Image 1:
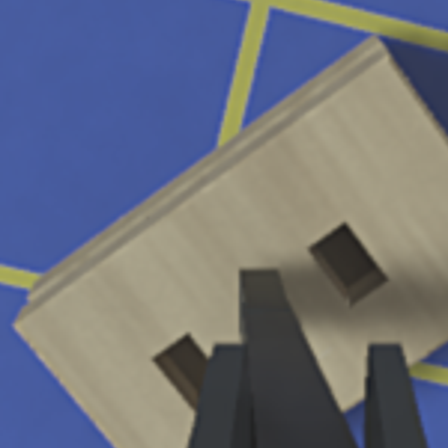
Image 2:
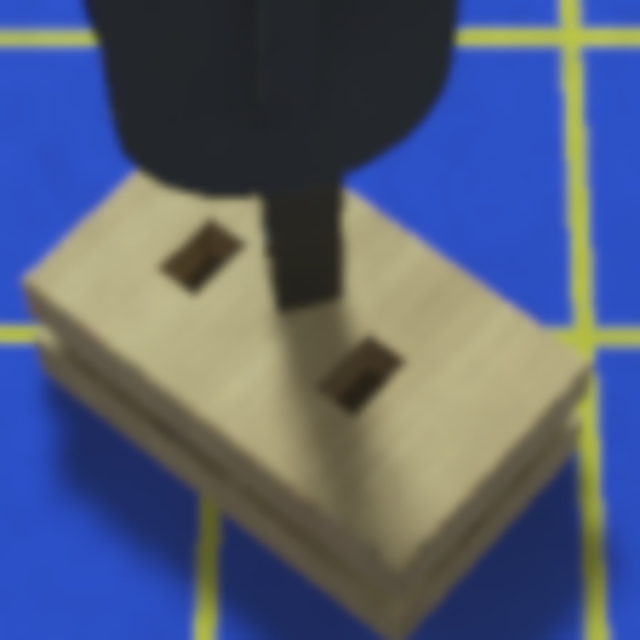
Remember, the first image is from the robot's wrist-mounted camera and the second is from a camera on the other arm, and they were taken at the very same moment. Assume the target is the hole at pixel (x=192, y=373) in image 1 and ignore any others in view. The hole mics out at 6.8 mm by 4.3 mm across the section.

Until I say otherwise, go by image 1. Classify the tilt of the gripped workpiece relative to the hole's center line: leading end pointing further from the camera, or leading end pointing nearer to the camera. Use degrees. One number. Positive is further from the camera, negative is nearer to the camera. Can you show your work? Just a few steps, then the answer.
Leading end at (257, 295)
30 mm back along its center line: (289, 431)
If it were straight, that would be at (260, 416)
The difference has a component of 14.4 px further from the camera
At about 13.23 px/mm, that's 14.4 / 13.23 = 1.1 mm
Its tail end leans asin(1.1 / 30) = 2° that way, so its leading end points nearer to the camera
Final answer: -2
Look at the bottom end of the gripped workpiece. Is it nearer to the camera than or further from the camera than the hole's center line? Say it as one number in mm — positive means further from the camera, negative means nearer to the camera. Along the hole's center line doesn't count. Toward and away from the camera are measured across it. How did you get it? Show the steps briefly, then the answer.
Image 1: leading end at (257, 295), hole at (192, 373)
Image 2: leading end at (307, 292), hole at (202, 256)
Let g be the gap along the axis, d the offset away from image 1's camera, and s the offset to the right in image 1
s ≈ 5.5 mm
In image 1 it looks -7.4 mm out along the axis: 0.33 g + 0.94 d - 0.06 s = -7.4
In image 2 it looks -3.8 mm out along the axis: 0.53 g - 0.06 d - 0.85 s = -3.8
Solving: g = 0.8 mm, d = -7.8 mm
Final answer: -7.8
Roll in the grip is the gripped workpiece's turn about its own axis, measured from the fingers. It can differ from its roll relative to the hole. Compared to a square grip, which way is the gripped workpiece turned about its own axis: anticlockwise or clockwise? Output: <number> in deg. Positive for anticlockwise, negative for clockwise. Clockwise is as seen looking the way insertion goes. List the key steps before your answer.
Across its leading end, its midline runs from (242, 296) to (272, 295)
Square in the fingers, that would run from (242, 296) to (272, 295)
So it's rolled about 0°
Final answer: 0
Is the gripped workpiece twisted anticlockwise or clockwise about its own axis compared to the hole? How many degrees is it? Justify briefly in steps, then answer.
Across its leading end, its midline runs from (242, 296) to (272, 295)
Matched to the hole, that would run from (245, 304) to (269, 287)
So it's rolled about 36° clockwise
Final answer: Clockwise, 36°
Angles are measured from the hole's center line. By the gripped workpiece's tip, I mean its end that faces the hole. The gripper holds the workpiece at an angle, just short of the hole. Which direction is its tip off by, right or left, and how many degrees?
Left, 4 degrees
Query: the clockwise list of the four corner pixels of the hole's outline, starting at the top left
(150, 358), (188, 331), (233, 388), (196, 414)
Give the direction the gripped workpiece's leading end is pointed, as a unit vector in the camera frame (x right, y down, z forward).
[-0.10, -0.36, 0.93]
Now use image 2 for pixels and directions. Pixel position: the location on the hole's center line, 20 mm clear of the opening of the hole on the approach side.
(188, 118)
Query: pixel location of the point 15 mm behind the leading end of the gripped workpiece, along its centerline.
(299, 204)
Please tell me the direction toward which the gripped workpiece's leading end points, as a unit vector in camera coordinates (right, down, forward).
[0.07, 0.40, 0.91]
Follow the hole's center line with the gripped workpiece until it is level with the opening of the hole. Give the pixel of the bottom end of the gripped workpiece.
(307, 298)
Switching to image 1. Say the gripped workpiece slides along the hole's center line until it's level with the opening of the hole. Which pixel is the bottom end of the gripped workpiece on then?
(257, 293)
